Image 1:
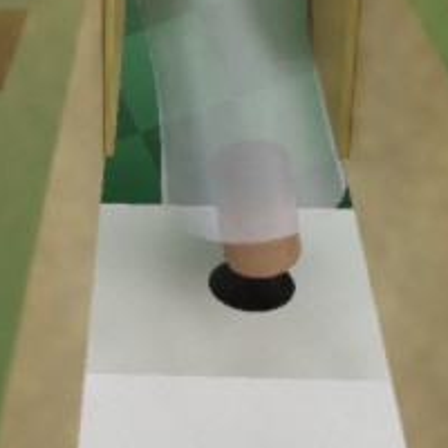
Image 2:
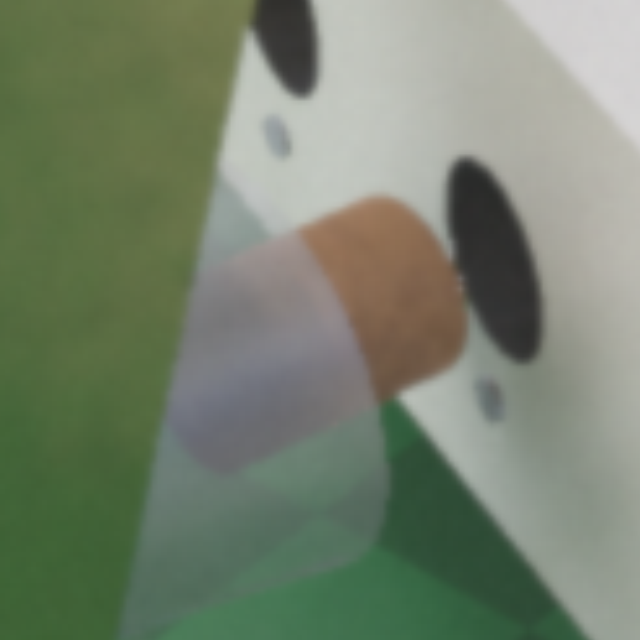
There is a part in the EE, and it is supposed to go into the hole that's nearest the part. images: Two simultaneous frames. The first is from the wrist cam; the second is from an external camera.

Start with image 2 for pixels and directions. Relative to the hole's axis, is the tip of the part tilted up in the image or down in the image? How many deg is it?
Up, 6°
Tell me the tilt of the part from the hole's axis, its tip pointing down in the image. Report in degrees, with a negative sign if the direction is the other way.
-6
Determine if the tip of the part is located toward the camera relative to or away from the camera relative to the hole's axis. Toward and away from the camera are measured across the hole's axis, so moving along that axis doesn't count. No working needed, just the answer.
Away
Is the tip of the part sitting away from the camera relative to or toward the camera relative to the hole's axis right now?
Away
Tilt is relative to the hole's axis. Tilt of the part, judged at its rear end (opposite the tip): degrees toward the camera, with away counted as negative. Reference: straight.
7°
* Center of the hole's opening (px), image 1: [251, 284]
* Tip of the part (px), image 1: [263, 254]
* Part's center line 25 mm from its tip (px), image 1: [230, 33]
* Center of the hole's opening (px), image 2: [493, 260]
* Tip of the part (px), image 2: [413, 281]
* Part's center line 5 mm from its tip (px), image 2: [313, 327]
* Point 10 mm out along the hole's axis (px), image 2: [271, 332]
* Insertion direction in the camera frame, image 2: [0.91, -0.31, 0.29]
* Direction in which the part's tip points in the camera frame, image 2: [0.83, -0.40, 0.40]
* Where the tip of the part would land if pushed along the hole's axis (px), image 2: [481, 259]
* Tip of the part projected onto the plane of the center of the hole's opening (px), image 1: [261, 280]
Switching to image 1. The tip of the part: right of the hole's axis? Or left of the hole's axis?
Right
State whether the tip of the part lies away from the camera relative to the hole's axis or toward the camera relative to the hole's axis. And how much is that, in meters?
Away, 0.0008 m
